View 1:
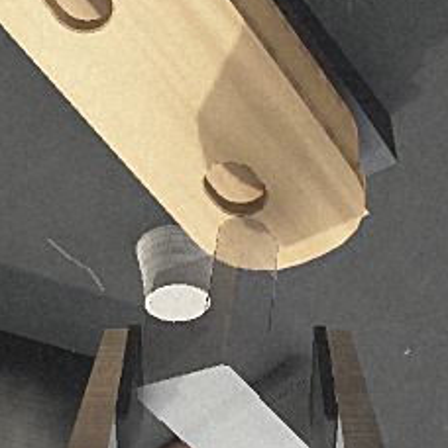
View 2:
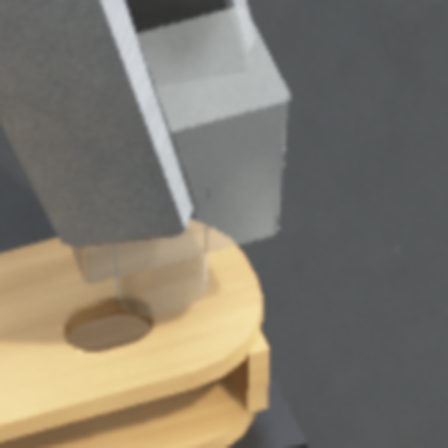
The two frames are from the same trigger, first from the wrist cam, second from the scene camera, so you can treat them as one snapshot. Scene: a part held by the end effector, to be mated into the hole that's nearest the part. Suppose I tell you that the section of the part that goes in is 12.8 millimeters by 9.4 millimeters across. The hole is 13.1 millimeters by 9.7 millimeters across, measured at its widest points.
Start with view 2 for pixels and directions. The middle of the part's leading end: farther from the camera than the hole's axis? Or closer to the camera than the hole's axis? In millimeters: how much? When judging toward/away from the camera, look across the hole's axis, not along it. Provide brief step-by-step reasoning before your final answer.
View 2: tip at x=161, y=290, hole at x=108, y=323
View 1: tip at x=248, y=239, hole at x=235, y=189
Let g be the gap along the axis, d the offset away from view 2's camera, and s the offset to the right in view 2
s ≈ 7.8 mm
In view 2 it looks 4.1 mm out along the axis: 0.72 g + 0.7 d - 0.01 s = 4.1
In view 1 it looks 2.8 mm across the axis (right is positive): 0.96 d + 0.29 s = 2.8
Solving: g = 5.3 mm, d = 0.6 mm
Answer: 0.6 mm farther
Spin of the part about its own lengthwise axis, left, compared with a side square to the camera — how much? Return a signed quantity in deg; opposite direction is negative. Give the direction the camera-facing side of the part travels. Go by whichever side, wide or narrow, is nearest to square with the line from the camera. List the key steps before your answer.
Across its tip, its midline runs from x=120, y=301 to x=201, y=279
Square to the camera, that would run from x=119, y=291 to x=203, y=289
So it's rolled about 18° right
Answer: -18
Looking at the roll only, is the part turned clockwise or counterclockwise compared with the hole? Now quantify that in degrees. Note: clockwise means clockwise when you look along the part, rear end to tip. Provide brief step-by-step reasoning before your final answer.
Across its tip, its midline runs from x=120, y=301 to x=201, y=279
Matched to the hole, that would run from x=121, y=301 to x=201, y=279
So it's rolled about 1° clockwise
Answer: 1 degree clockwise
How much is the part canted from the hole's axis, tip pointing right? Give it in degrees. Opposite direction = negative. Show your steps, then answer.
Tip at x=161, y=290
30 mm back along its center line: x=163, y=137
If it were straight, that would be at x=156, y=122
The difference has a component of 6.3 px right
At about 7.75 px/mm, that's 6.3 / 7.75 = 0.8 mm
Its rear end leans asin(0.8 / 30) = 2° that way, so its tip points left
Answer: -2
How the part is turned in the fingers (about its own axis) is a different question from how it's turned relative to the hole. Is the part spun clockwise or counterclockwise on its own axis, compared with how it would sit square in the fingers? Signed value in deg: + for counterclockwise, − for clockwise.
32
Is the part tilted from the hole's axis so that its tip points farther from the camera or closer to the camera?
Farther
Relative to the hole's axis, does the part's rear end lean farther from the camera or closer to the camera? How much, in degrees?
5 degrees closer
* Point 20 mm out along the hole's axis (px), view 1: x=232, y=268
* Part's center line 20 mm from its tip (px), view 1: x=236, y=324
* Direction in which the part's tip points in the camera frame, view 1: [0.14, -0.70, 0.70]
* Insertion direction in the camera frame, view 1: [0.06, -0.66, 0.75]
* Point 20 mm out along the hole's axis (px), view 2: x=102, y=219
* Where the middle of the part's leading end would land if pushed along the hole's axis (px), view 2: x=162, y=317
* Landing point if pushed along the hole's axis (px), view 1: x=249, y=219
